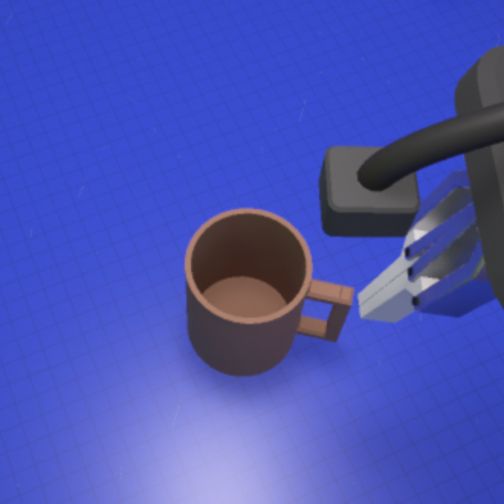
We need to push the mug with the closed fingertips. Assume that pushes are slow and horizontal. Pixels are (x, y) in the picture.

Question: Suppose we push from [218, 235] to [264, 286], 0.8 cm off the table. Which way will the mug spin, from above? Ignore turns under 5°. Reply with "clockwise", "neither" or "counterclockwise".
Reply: clockwise
